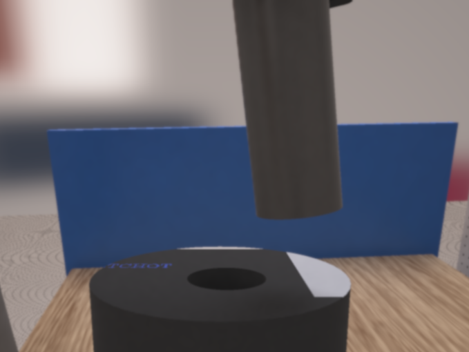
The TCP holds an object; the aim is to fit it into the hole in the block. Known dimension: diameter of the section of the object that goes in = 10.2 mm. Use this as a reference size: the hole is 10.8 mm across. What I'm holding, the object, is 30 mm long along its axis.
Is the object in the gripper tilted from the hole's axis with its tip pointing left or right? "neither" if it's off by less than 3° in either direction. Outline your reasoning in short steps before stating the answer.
Tip at (298, 210)
20 mm back along its center line: (282, 30)
If it were straight, that would be at (305, 30)
The difference has a component of 23.5 px left
At about 9.2 px/mm, that's 23.5 / 9.2 = 2.6 mm
Its back end leans asin(2.6 / 20) = 7° that way, so its tip points right
Answer: right

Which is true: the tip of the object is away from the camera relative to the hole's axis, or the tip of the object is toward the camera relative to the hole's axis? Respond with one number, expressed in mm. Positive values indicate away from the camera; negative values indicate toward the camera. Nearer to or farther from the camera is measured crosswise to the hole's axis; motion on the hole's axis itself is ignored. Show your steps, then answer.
Tip at (298, 210), hole at (226, 277)
Gap along the axis ≈ 10.0 mm
Pushed straight in, it lands at (295, 289)
Its miss has a component of 9.7 px toward the camera
Scale that way ≈ 2.26 px/mm
Offset = 9.7 / 2.26 = 4.3 mm
Answer: -4.3

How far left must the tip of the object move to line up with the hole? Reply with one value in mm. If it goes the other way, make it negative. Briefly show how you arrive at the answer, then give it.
Tip at (298, 210), hole at (226, 277)
Gap along the axis ≈ 10.0 mm
Pushed straight in, it lands at (295, 289)
Its miss has a component of 69.1 px right
Scale that way ≈ 7.69 px/mm
Offset = 69.1 / 7.69 = 9.0 mm
Answer: 9.0

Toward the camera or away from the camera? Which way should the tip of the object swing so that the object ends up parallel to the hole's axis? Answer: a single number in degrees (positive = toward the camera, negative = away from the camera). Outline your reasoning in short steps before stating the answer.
If it were straight, the object would be seen about 82° from end-on
It's seen about 79° from end-on
Its back end leans 82 - 79 = 3° toward the camera, so its tip points away from the camera
Answer: 3
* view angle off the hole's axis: 74°
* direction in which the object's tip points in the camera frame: [0.13, 0.96, 0.24]
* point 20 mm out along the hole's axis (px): (227, 126)
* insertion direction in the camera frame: [0.00, 0.98, 0.22]
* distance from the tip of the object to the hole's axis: 10.0 mm
